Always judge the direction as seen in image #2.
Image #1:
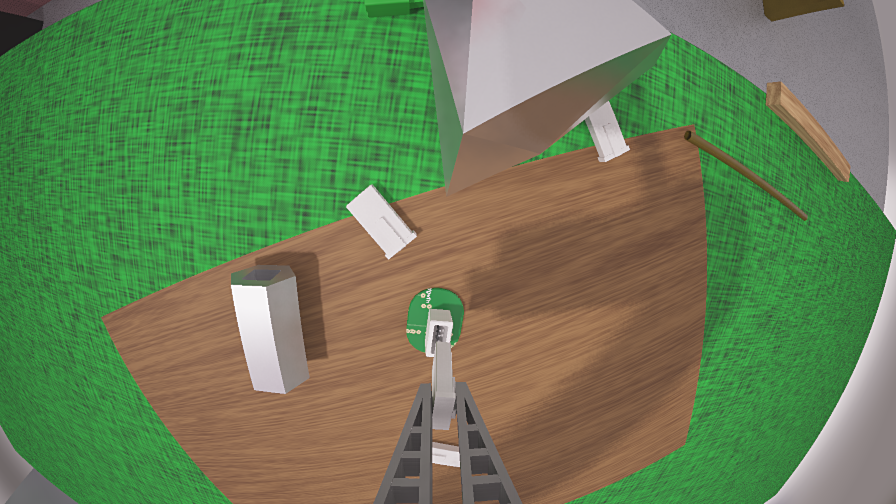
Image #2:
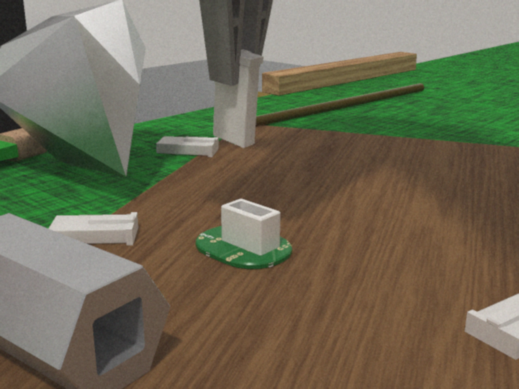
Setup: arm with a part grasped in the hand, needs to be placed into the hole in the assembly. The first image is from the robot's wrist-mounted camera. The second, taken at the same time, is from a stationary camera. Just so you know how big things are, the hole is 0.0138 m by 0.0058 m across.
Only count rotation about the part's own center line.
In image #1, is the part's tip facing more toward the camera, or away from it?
away

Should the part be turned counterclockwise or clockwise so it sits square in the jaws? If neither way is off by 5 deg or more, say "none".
counterclockwise
